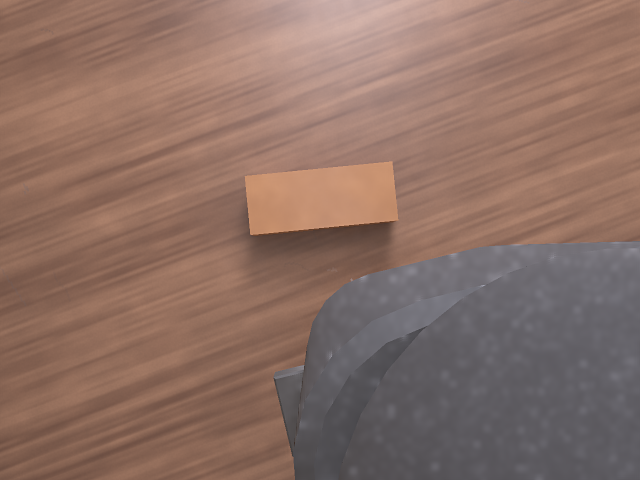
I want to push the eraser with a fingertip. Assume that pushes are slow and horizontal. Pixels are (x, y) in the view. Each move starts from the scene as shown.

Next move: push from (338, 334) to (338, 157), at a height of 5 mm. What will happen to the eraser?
It slides, and turns counterclockwise by about 45° (seen from above).

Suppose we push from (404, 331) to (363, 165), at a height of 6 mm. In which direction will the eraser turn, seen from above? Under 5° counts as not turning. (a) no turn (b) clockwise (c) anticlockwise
c

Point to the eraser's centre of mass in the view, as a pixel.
(321, 199)

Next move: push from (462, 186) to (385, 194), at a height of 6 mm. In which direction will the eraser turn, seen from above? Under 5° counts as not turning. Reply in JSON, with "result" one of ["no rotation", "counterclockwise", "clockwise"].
{"result": "no rotation"}

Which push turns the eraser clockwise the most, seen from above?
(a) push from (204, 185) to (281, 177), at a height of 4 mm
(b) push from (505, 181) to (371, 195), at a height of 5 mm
(a)

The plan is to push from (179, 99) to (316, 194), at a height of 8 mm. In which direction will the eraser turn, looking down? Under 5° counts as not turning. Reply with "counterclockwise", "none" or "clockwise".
counterclockwise
